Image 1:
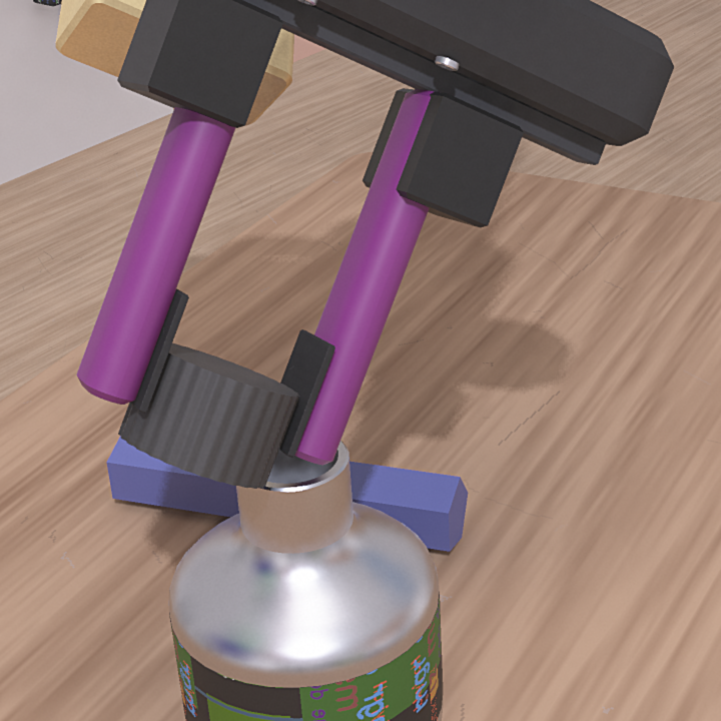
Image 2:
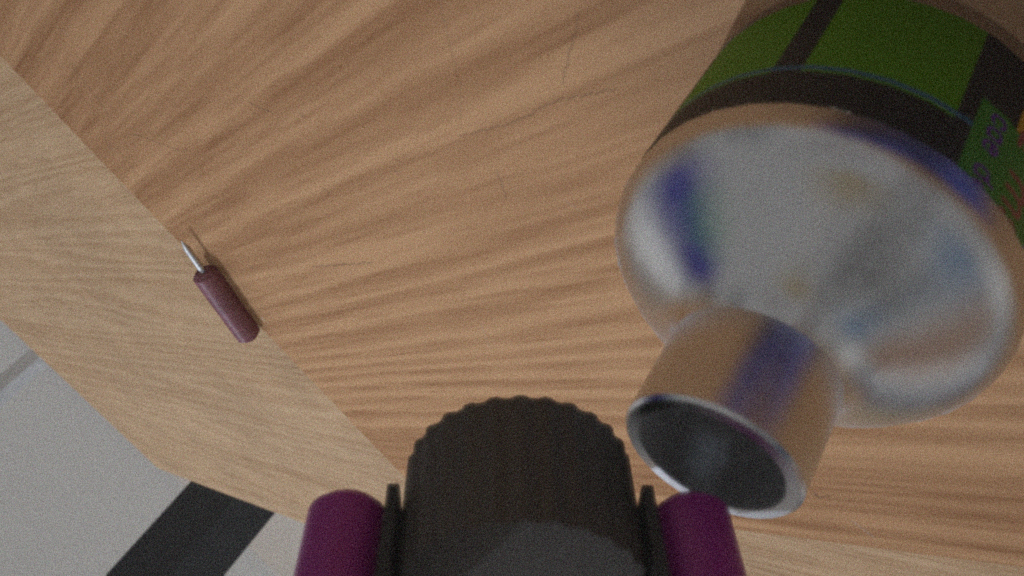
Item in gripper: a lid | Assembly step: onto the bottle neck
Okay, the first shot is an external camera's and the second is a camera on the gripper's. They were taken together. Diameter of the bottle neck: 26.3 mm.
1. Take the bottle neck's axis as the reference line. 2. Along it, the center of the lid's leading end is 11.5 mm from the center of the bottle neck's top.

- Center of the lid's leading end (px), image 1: (192, 458)
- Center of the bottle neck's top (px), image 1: (291, 456)
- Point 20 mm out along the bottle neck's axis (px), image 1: (284, 380)
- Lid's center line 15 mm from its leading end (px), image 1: (216, 393)
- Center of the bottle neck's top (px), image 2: (709, 461)
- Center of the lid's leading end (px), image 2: (518, 474)
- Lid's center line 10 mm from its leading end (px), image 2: (520, 530)
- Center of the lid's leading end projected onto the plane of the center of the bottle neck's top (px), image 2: (555, 416)
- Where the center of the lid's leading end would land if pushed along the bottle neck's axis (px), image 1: (198, 502)
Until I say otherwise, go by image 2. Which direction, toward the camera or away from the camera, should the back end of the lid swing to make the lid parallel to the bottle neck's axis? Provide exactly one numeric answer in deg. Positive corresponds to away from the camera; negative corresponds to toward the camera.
+21
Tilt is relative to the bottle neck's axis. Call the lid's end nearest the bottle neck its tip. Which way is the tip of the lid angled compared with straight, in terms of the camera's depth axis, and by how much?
Away from the camera, 21°
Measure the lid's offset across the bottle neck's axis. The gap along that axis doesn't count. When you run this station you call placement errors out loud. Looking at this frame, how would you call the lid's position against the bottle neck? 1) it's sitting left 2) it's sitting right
1
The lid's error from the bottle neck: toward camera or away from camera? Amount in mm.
Away from camera, 12.6 mm.
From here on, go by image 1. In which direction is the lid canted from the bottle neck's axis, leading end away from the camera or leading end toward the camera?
Toward
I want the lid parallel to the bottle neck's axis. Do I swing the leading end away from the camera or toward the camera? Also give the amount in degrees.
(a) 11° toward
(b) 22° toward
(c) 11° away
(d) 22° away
d
